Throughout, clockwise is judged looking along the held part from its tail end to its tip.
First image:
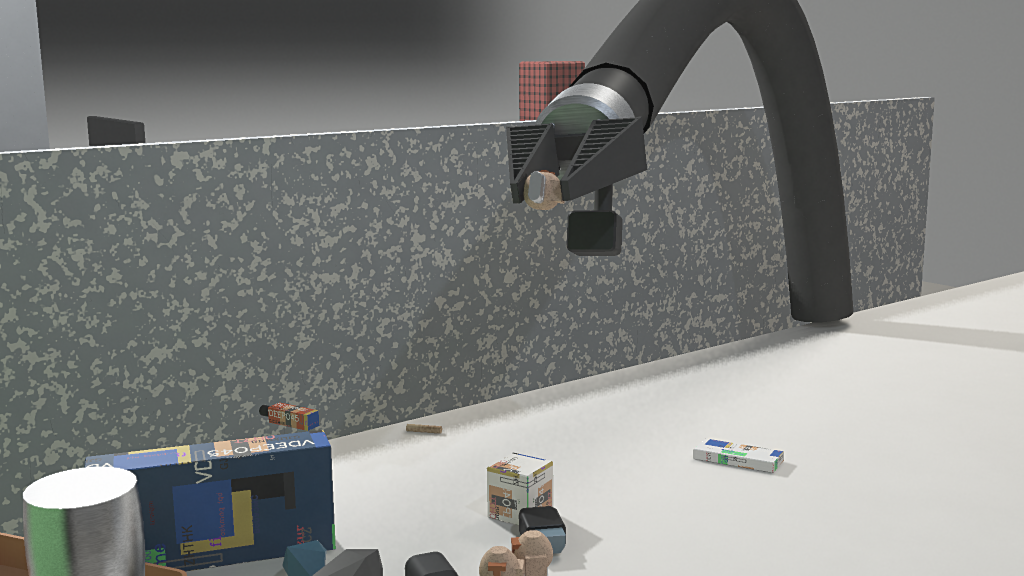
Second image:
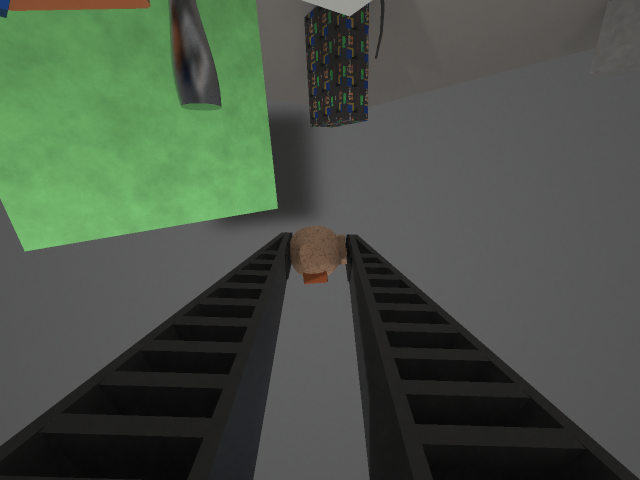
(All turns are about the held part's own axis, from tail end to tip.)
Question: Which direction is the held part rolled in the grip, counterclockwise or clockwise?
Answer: counterclockwise
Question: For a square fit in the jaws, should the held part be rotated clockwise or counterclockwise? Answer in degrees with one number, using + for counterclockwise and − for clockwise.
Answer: -7
